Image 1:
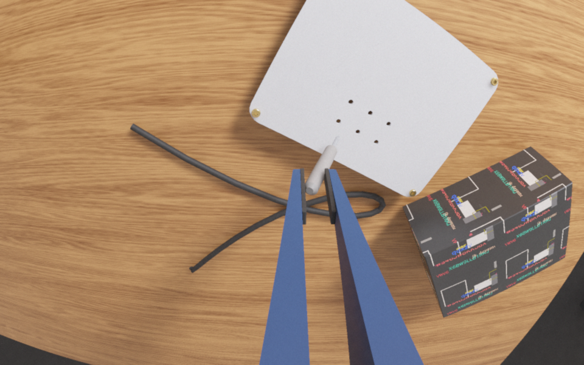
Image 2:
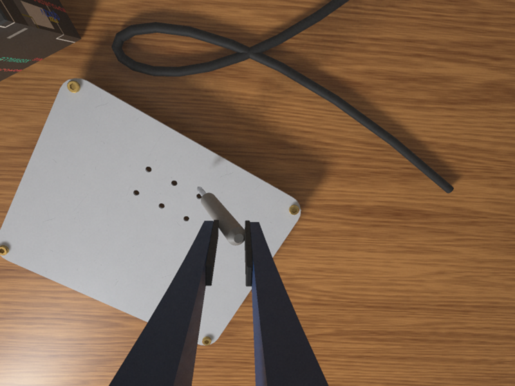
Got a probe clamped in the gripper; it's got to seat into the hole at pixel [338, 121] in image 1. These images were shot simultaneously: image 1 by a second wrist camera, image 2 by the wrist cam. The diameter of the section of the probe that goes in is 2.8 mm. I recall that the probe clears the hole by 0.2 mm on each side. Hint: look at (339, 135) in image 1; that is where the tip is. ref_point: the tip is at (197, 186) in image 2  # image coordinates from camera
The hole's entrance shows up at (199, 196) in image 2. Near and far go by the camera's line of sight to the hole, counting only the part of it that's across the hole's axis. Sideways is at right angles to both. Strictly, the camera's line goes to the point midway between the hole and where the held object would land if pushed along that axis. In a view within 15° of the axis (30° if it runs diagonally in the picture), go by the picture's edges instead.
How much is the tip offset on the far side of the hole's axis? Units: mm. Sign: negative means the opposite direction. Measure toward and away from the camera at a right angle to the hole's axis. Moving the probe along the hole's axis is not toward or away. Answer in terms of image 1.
6.8

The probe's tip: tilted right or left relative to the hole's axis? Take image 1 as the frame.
right

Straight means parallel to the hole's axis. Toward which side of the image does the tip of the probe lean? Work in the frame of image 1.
Right

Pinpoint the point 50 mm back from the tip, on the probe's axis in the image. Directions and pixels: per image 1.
(318, 174)

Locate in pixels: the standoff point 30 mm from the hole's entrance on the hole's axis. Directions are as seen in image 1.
(345, 140)

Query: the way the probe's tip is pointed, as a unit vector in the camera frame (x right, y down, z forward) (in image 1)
[0.32, -0.50, 0.81]

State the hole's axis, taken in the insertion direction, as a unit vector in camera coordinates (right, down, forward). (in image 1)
[0.00, -0.51, 0.86]

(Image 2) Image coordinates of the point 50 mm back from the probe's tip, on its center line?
(225, 222)

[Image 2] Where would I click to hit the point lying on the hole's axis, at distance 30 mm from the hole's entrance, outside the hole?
(191, 217)

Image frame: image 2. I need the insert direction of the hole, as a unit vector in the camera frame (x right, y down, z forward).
[-0.05, -0.31, 0.95]

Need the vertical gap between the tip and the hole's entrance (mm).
6.2 mm

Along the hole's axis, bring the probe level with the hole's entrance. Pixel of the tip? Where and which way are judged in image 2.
(199, 183)

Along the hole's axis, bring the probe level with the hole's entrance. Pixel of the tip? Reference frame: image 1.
(337, 132)
